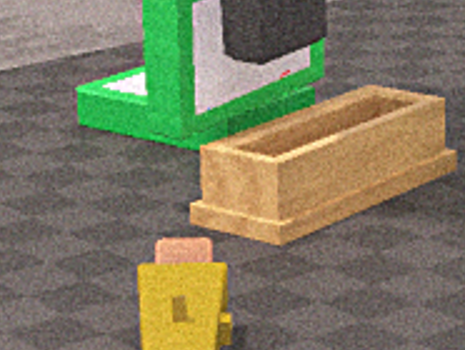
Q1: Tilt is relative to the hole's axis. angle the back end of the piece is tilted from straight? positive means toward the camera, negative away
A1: +5°

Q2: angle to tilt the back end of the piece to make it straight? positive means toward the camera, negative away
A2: -5°

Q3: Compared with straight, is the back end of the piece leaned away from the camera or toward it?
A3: Toward the camera

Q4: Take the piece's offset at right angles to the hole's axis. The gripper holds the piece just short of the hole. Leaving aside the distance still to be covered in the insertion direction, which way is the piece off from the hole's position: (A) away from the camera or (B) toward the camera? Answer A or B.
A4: A

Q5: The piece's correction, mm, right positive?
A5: 20.3 mm

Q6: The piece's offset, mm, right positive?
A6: -20.3 mm

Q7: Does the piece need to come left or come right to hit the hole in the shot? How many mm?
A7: Right, 20.3 mm
